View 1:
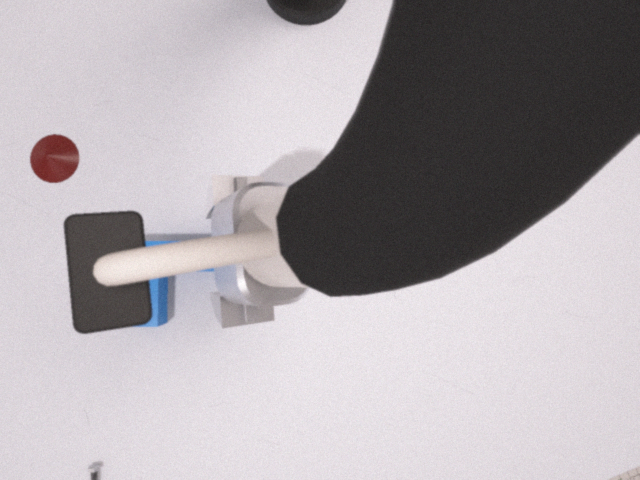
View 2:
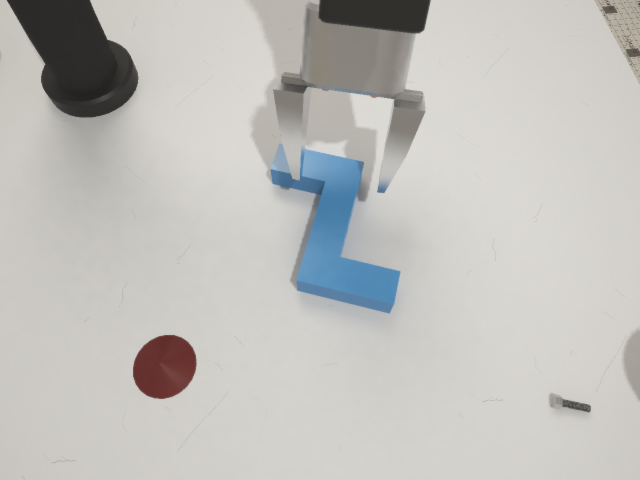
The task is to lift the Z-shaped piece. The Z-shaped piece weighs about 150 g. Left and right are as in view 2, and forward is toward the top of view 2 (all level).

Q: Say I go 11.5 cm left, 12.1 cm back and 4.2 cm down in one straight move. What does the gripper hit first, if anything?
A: The Z-shaped piece
